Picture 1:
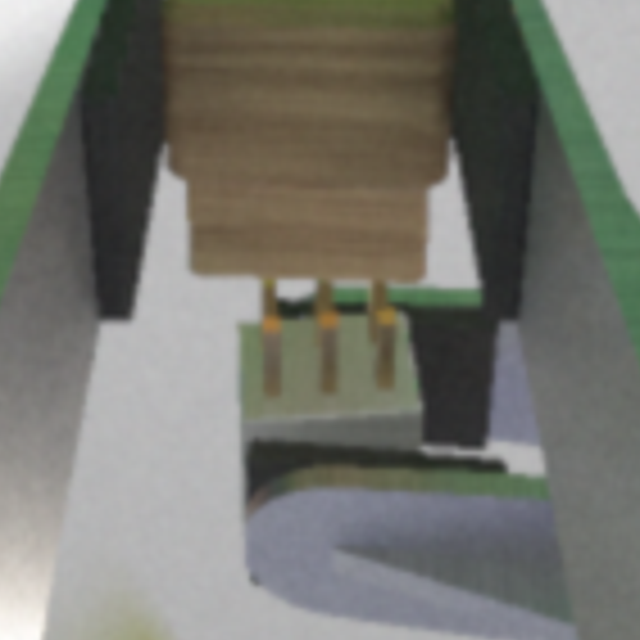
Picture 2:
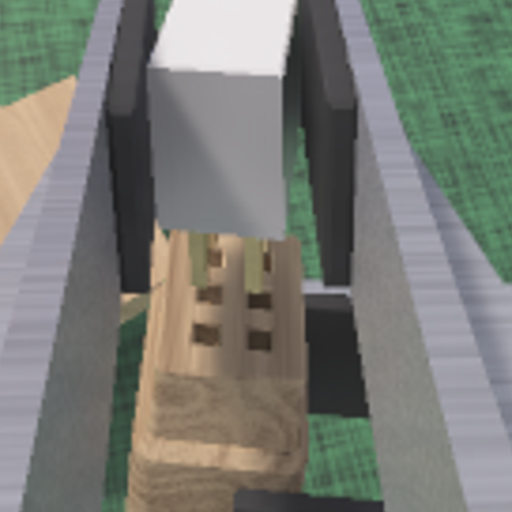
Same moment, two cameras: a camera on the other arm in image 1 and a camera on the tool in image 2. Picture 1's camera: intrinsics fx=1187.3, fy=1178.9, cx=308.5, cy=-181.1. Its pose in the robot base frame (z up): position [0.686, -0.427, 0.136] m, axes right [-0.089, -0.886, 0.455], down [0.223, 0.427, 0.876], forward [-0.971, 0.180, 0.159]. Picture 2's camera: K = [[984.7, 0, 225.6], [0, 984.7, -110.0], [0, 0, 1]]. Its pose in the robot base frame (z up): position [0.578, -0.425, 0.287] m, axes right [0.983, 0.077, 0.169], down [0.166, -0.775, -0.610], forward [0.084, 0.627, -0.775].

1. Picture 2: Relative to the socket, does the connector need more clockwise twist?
No.
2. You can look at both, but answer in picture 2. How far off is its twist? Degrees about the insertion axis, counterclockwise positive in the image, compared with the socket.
-7
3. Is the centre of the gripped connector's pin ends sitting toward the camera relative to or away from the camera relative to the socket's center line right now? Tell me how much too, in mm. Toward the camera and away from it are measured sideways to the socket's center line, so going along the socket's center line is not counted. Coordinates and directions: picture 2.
1.5 mm toward
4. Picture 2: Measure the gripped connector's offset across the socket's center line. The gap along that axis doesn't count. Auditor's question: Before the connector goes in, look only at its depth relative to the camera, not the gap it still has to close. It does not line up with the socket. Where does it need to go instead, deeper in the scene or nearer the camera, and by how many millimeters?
Deeper in the scene, 1.5 mm
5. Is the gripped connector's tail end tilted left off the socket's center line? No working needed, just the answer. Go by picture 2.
Yes
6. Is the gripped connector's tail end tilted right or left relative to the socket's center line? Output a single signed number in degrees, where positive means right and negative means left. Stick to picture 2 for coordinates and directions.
-7
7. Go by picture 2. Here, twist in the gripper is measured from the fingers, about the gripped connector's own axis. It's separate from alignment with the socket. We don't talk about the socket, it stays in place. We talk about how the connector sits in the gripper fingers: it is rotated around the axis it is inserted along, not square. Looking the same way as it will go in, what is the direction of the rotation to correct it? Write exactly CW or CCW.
CCW
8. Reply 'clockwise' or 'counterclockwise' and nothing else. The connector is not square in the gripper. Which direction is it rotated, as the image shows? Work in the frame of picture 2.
clockwise
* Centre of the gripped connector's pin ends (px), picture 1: (326, 297)
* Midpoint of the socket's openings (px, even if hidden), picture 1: (310, 227)
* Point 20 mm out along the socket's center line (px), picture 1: (309, 408)
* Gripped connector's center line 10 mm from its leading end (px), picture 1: (326, 375)
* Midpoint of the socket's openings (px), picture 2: (234, 294)
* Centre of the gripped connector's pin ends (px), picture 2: (235, 244)
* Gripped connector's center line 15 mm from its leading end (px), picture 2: (231, 116)
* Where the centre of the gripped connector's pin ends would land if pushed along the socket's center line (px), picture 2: (227, 305)
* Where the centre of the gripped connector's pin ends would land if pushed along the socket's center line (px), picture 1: (327, 222)
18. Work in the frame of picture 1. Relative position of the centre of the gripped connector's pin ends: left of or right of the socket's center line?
Right
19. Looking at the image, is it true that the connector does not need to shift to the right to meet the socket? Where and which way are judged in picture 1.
Yes
